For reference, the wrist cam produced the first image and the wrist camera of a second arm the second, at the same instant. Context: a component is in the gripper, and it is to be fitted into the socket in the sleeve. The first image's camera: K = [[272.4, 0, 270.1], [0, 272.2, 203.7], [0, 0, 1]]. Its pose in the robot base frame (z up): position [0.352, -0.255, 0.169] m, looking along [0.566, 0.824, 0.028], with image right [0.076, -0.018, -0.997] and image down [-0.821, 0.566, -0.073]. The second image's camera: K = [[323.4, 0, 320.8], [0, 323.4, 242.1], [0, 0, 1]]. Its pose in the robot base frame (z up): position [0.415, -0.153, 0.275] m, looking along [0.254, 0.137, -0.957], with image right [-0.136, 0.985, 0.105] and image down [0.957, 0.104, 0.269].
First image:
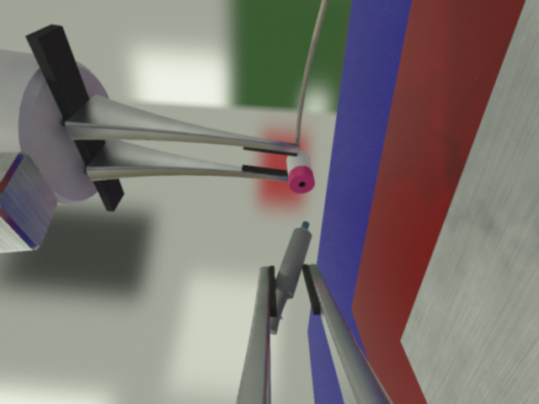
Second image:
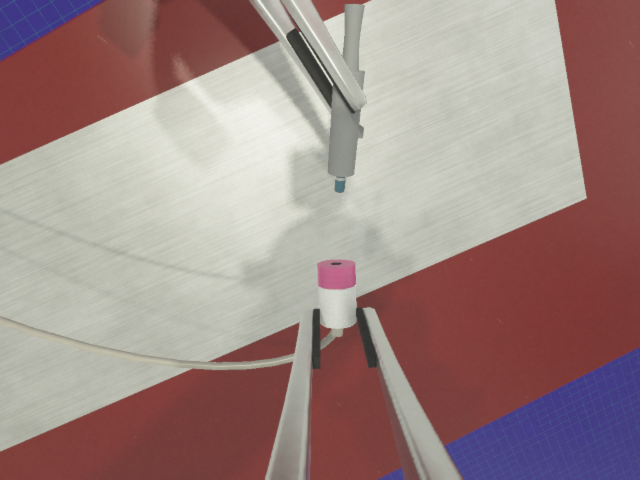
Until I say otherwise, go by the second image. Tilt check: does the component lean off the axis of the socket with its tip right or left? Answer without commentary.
left
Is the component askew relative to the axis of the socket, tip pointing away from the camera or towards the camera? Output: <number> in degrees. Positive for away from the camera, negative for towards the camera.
21
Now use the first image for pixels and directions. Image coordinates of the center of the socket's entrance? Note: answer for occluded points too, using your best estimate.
[302, 184]
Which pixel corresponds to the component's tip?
[306, 223]
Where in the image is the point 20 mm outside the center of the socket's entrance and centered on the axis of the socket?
[306, 209]
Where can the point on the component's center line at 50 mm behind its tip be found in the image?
[275, 314]
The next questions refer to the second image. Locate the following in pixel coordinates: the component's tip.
[339, 190]
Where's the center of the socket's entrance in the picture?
[336, 263]
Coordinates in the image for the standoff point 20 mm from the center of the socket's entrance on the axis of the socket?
[334, 213]
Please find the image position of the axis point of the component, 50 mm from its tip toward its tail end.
[352, 33]
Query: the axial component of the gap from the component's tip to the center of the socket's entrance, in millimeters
28 mm
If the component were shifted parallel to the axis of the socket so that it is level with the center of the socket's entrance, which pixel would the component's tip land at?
[341, 264]
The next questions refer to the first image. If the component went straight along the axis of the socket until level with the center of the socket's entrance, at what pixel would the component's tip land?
[300, 186]
